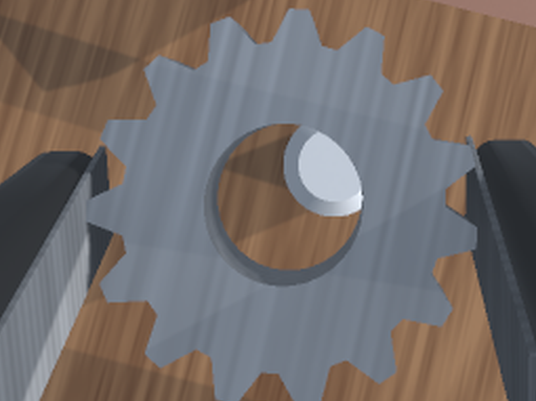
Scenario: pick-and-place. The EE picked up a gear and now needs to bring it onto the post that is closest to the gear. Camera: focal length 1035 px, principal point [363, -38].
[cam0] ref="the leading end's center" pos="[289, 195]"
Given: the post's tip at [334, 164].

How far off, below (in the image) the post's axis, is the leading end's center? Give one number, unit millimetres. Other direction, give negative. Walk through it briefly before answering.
Leading end at [289, 195], post at [334, 164]
Gap along the axis ≈ 20.5 mm
Pushed straight on, it lands at [294, 187]
Its miss has a component of 23.2 px down in the image
Scale that way ≈ 8.67 px/mm
Offset = 23.2 / 8.67 = 2.7 mm
Answer: +2.7
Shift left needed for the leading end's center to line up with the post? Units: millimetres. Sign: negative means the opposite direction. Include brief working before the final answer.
Leading end at [289, 195], post at [334, 164]
Gap along the axis ≈ 20.5 mm
Pushed straight on, it lands at [294, 187]
Its miss has a component of 39.6 px left
Scale that way ≈ 8.52 px/mm
Offset = 39.6 / 8.52 = 4.6 mm
Answer: -4.6
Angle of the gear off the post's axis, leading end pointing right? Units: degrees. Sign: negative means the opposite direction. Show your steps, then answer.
Leading end at [289, 195]
10 mm back along its center line: [283, 204]
If it were straight, that would be at [286, 200]
The difference has a component of 3.5 px left
At about 11.36 px/mm, that's 3.5 / 11.36 = 0.3 mm
Its tail end leans asin(0.3 / 10) = 2° that way, so its leading end points right
Answer: +2
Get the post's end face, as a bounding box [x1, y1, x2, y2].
[298, 128, 370, 201]
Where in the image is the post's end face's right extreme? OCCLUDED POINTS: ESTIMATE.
[370, 164]
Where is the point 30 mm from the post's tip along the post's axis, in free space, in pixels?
[339, 169]
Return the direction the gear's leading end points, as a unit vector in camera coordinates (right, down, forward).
[-0.01, 0.15, 0.99]
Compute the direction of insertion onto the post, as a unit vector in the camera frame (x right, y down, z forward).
[-0.04, 0.18, 0.98]
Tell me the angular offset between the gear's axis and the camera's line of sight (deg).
5°
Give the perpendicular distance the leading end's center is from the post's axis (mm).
5.4 mm
